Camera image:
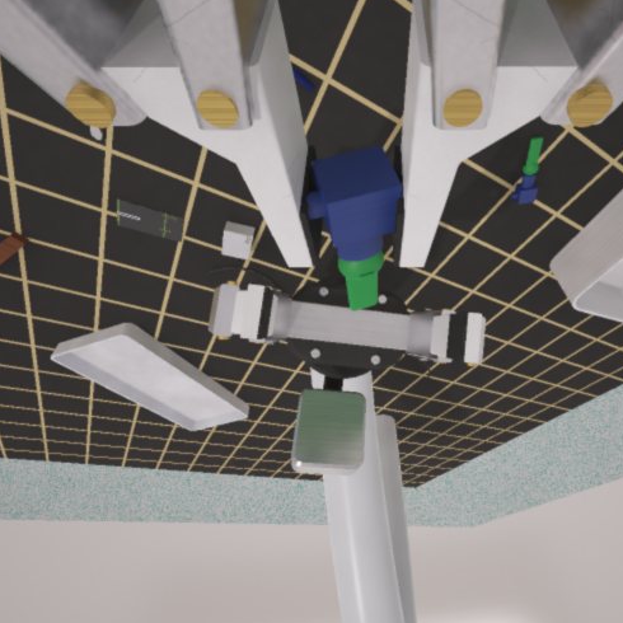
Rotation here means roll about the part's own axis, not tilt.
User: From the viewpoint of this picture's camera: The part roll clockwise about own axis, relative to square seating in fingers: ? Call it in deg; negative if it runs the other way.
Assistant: -19
